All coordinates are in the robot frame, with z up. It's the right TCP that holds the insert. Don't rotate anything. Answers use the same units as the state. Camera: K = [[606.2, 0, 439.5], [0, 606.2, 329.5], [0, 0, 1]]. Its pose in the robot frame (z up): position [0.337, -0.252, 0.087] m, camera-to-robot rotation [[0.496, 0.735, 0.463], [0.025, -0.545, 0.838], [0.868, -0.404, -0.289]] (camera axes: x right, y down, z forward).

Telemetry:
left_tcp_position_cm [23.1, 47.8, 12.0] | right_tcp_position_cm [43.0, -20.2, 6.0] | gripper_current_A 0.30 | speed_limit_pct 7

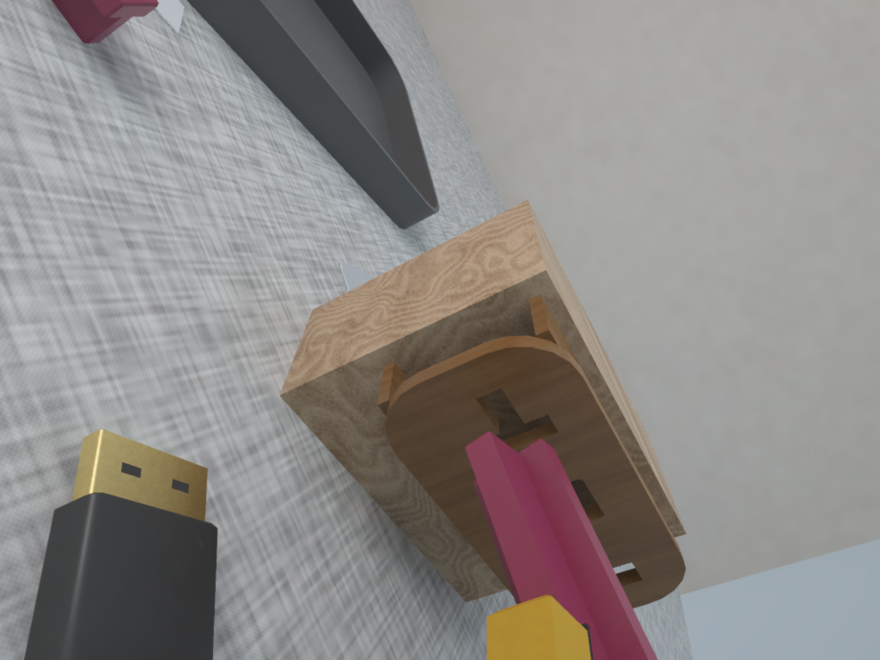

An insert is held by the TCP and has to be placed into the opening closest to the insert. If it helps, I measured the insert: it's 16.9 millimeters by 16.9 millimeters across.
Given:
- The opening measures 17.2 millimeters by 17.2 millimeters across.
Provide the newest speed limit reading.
7%
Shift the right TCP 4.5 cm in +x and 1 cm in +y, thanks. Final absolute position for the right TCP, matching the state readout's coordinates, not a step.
[47.5, -19.2, 6.0]
